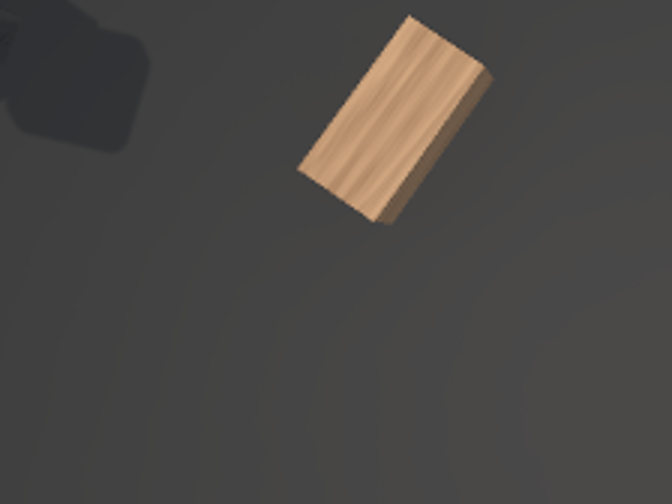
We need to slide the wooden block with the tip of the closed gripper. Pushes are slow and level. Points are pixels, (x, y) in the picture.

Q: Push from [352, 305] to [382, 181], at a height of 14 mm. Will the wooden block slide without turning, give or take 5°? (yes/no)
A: yes
